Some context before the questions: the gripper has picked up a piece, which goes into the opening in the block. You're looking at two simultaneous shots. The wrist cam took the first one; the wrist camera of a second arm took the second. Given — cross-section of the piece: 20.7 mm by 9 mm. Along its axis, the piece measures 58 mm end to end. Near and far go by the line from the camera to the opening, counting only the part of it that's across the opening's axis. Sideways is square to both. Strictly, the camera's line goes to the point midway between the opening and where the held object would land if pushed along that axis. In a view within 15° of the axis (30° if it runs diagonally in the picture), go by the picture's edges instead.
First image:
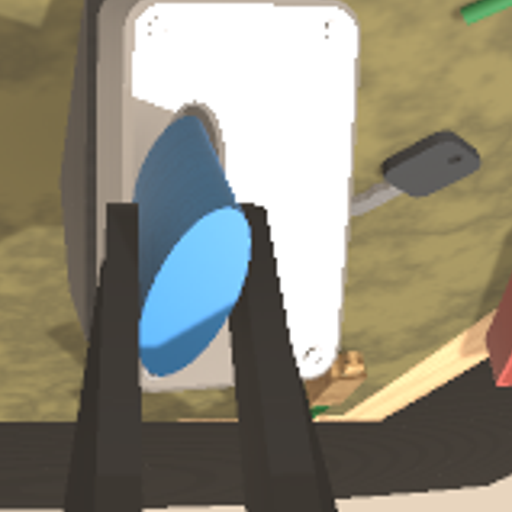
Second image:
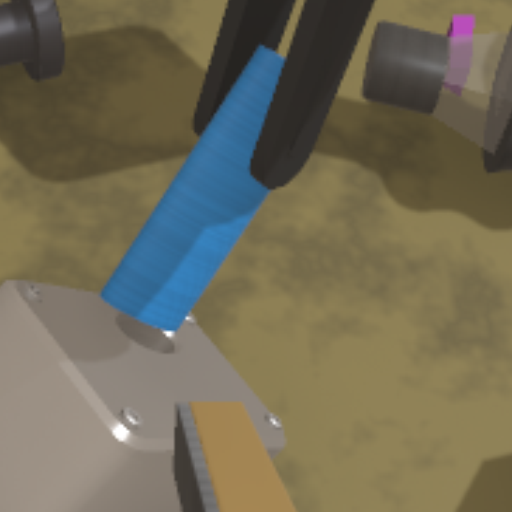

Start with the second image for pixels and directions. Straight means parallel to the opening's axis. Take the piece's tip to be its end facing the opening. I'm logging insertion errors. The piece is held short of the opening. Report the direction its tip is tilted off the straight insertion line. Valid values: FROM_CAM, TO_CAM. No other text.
TO_CAM
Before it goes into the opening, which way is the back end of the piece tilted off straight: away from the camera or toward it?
The back end is tilted 3° away from the camera.
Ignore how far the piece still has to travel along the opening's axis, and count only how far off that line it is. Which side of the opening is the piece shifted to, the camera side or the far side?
The far side, 1.5 mm.
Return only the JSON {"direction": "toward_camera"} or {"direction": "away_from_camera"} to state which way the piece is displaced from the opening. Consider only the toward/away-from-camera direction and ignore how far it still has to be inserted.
{"direction": "away_from_camera"}
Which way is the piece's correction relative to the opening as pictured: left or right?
Right
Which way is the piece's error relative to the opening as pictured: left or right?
Left
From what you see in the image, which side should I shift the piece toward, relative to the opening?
The right
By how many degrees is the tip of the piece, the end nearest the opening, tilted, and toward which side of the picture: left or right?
9° to the right
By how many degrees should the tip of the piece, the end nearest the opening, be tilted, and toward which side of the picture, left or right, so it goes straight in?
9° to the left
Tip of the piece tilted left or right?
Right
